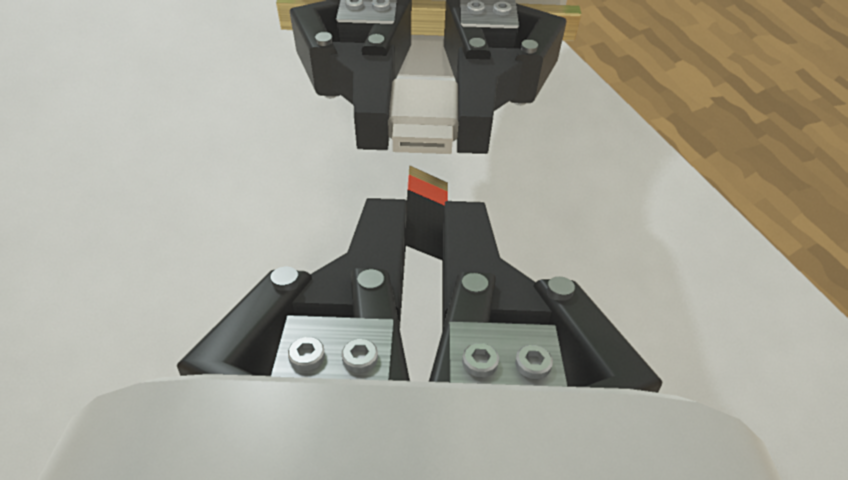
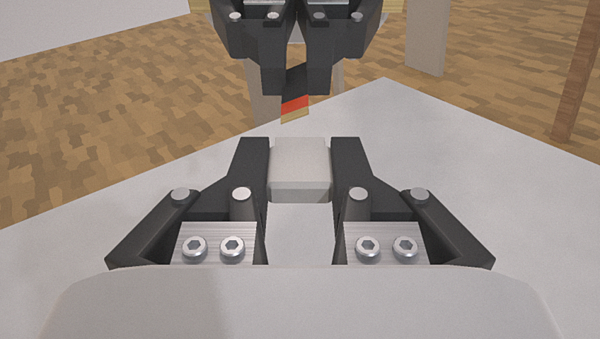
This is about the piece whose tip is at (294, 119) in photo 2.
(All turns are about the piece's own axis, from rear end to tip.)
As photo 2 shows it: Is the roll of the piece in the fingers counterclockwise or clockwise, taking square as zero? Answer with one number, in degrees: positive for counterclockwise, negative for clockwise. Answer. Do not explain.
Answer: 26
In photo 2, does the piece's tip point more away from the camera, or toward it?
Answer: toward
